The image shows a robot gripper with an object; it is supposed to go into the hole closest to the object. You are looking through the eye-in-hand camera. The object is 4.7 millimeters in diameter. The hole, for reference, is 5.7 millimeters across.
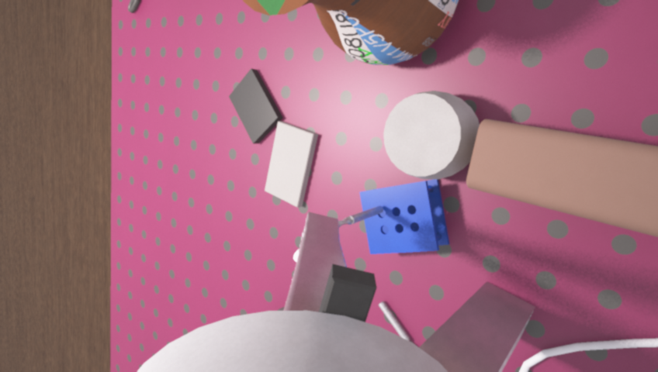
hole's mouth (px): (381, 213)
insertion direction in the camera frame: [0.59, -0.09, 0.80]
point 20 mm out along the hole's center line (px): (364, 218)
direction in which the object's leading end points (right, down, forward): [0.65, -0.17, 0.74]
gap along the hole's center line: 2.1 mm
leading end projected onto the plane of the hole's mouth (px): (382, 208)
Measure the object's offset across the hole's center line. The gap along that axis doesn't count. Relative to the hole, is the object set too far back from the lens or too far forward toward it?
Too far forward toward the lens, 1.4 mm.
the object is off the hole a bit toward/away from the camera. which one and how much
toward, 1.4 mm
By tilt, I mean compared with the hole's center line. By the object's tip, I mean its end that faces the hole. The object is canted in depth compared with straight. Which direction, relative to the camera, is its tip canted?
Toward the camera
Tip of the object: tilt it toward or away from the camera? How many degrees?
Away, 6°
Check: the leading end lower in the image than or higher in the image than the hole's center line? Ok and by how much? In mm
higher, 2.6 mm
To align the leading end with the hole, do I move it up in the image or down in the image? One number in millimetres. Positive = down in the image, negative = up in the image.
2.6
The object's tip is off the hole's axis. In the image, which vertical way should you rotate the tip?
Down
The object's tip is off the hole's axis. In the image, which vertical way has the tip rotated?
Up
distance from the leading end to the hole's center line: 3.0 mm
